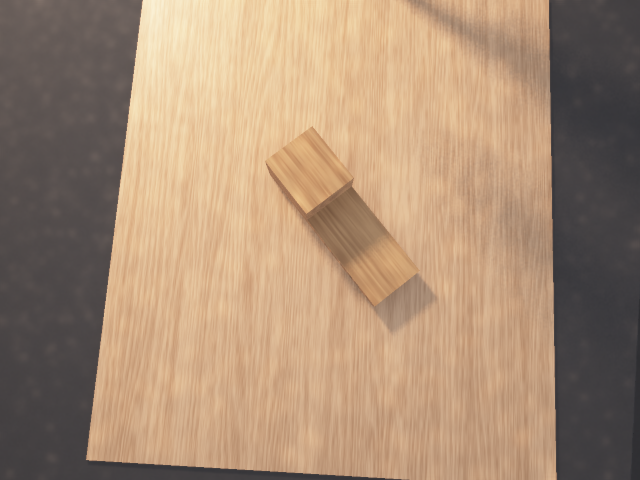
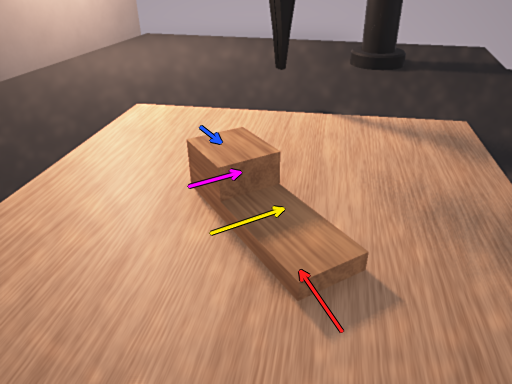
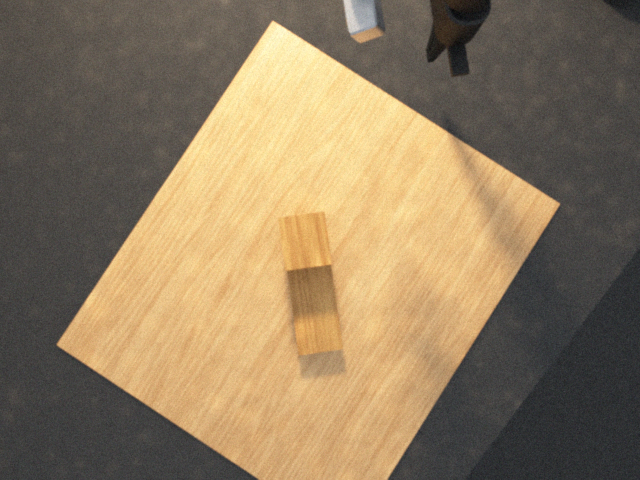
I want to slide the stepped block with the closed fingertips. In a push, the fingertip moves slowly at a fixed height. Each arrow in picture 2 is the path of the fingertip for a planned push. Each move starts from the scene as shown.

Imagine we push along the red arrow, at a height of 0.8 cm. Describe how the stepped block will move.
It slides along with almost no turn.

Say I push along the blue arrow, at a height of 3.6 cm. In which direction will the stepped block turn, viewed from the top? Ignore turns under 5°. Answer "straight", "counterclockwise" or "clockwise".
straight
